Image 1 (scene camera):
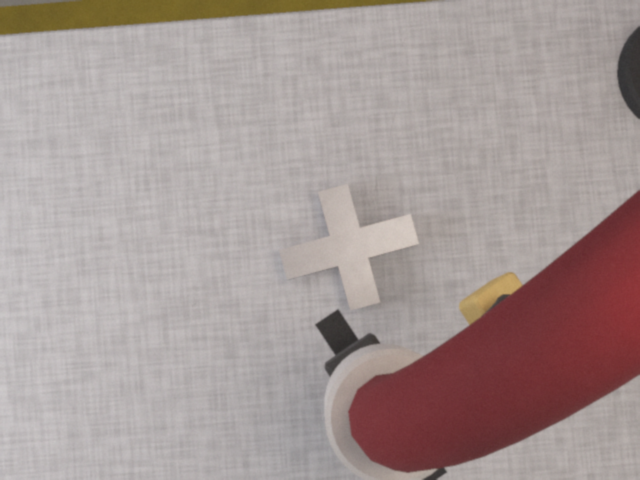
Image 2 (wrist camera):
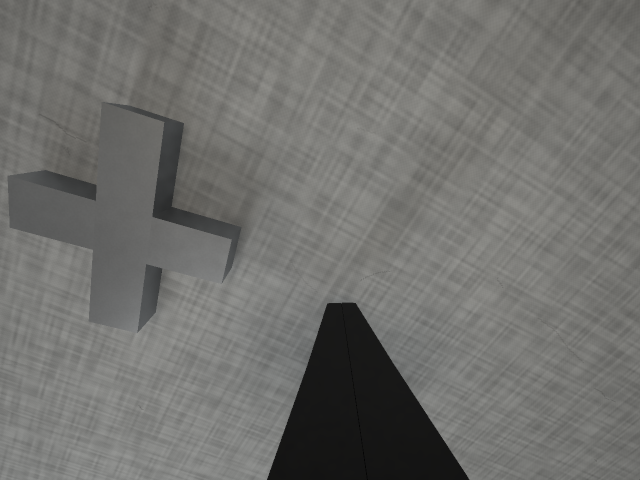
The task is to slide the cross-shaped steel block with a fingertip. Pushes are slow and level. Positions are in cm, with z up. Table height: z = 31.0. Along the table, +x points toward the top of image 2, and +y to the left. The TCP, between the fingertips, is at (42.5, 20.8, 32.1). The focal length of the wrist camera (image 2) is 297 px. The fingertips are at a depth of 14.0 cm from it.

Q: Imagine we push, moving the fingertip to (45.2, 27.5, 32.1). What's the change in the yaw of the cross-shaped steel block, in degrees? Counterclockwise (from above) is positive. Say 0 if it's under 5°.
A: 0
